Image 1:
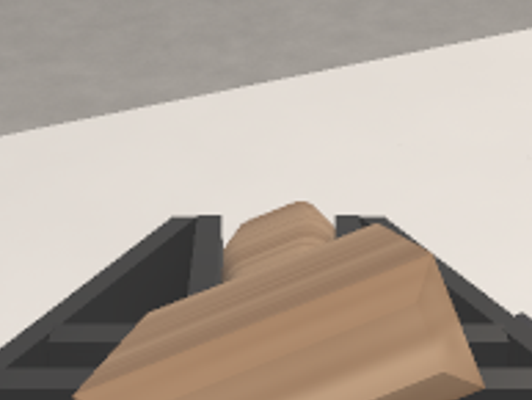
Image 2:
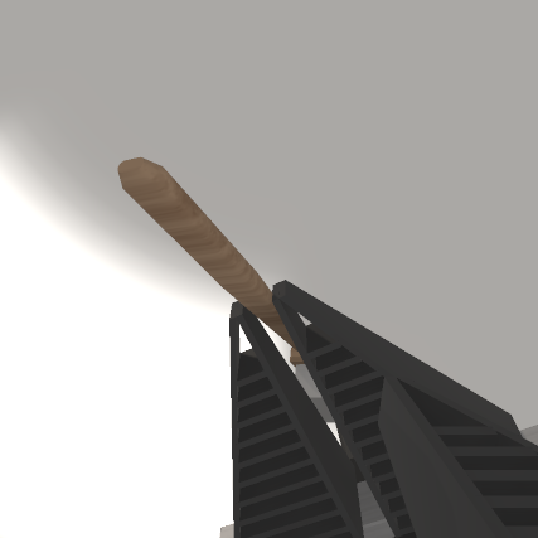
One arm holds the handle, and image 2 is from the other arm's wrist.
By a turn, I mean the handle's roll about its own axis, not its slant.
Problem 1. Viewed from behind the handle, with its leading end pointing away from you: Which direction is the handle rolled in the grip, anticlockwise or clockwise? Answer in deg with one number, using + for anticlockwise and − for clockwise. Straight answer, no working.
21

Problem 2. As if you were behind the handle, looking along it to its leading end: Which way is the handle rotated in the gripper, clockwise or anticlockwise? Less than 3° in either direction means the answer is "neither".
anticlockwise

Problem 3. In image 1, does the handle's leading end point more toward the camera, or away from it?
away

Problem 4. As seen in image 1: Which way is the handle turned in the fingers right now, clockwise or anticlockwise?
anticlockwise

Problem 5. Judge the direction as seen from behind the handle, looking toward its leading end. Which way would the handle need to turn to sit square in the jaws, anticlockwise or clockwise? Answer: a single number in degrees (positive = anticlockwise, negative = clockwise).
-21
